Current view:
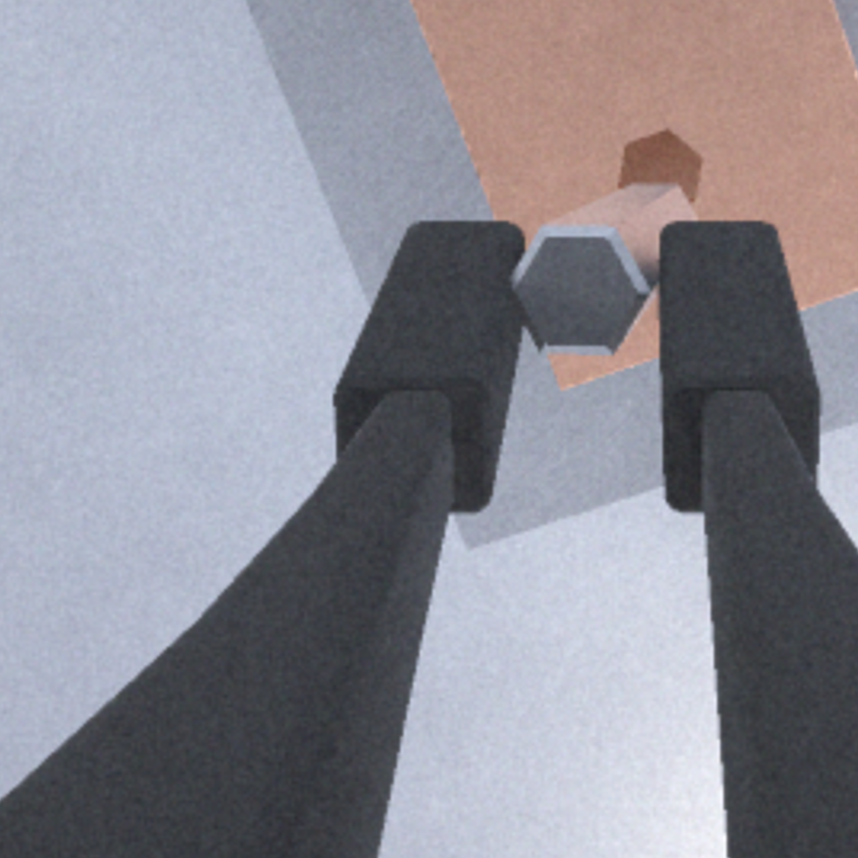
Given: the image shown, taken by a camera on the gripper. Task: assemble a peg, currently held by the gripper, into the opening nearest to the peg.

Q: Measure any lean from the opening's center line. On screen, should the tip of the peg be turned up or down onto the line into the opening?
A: up
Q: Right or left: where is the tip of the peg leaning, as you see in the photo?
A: right
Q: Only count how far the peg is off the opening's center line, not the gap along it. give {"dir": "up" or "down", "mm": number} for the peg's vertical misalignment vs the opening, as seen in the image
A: {"dir": "up", "mm": 0.8}
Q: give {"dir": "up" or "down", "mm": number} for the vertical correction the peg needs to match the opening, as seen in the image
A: {"dir": "down", "mm": 0.8}
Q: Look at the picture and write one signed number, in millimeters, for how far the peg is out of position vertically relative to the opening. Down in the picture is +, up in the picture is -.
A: -0.8 mm
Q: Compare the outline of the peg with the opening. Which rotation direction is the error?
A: Clockwise
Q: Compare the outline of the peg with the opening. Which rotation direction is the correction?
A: Counterclockwise
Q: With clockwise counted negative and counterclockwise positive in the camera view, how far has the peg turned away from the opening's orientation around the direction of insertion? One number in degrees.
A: -20°
